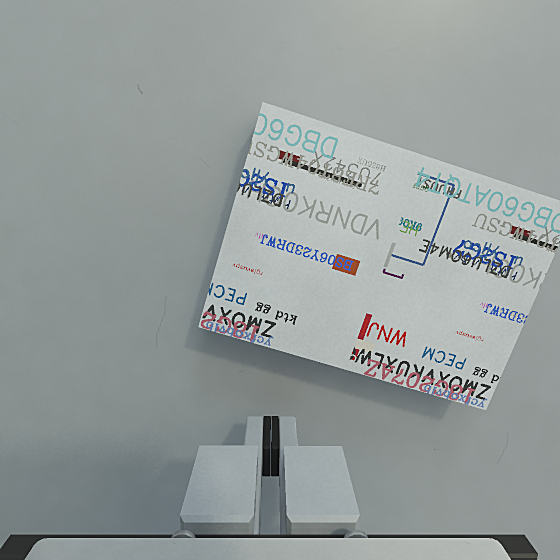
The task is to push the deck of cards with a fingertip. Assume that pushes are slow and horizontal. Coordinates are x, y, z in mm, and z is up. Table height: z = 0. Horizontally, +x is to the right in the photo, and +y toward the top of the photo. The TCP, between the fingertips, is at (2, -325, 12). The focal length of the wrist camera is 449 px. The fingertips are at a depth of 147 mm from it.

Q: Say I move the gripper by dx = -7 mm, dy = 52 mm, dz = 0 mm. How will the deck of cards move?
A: It slides, and turns clockwise by about 25° (seen from above).
